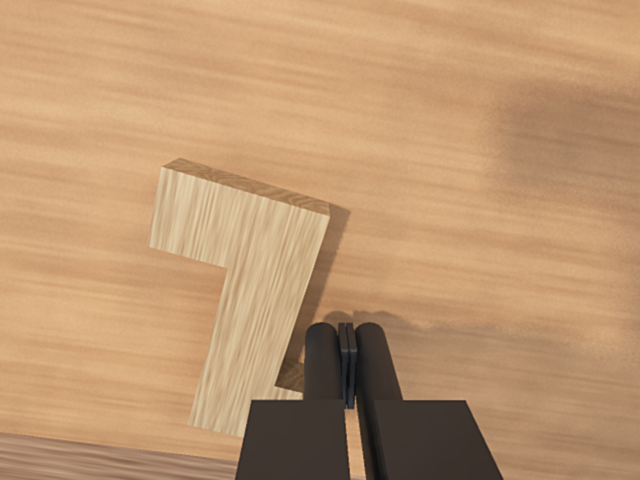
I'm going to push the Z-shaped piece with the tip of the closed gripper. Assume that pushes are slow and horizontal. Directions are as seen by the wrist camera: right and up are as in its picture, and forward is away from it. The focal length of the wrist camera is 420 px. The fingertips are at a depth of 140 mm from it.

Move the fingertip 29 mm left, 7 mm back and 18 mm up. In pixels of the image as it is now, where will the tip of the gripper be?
(254, 299)

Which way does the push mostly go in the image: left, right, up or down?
left

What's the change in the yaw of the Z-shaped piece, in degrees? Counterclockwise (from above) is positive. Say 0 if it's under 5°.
17
